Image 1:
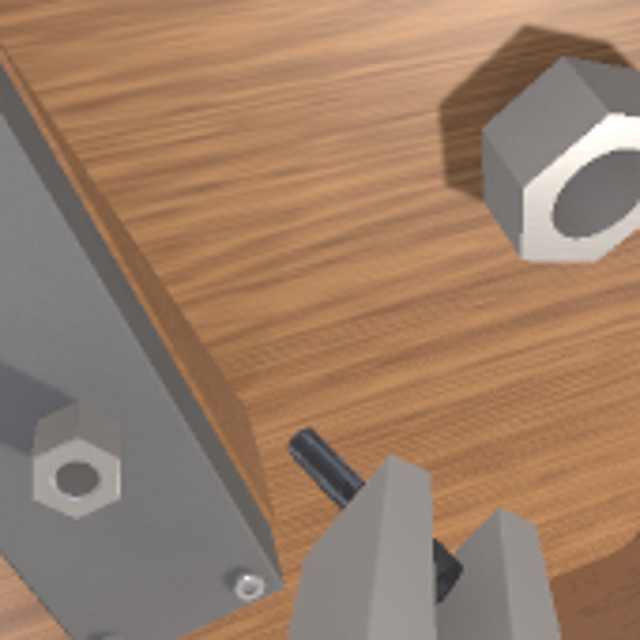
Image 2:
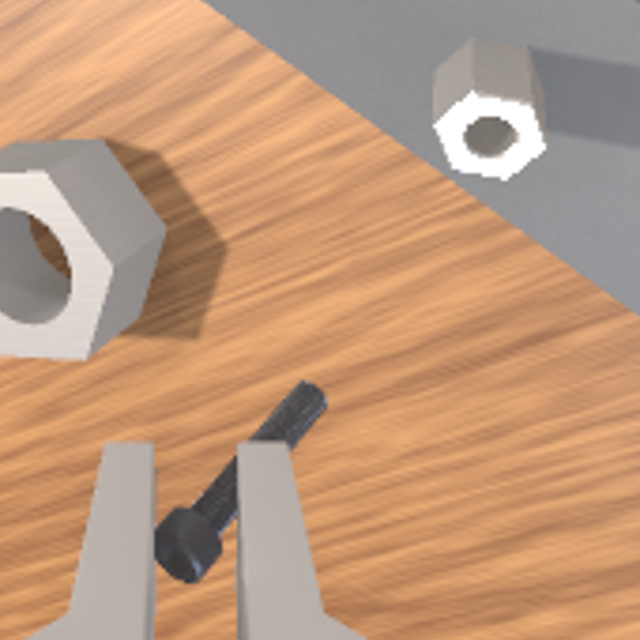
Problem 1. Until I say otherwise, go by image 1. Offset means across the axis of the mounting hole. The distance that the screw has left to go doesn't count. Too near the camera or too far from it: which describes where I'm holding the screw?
Too near the camera.

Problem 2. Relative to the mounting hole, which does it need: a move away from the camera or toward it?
away

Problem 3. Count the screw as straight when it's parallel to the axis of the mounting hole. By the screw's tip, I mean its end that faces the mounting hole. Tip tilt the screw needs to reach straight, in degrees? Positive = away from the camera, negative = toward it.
+15°

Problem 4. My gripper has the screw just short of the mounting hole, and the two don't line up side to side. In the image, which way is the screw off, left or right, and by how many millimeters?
Right, 32 mm

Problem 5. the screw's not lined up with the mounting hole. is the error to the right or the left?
to the right

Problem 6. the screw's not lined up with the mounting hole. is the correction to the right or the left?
to the left

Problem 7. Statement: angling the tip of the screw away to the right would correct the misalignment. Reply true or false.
true
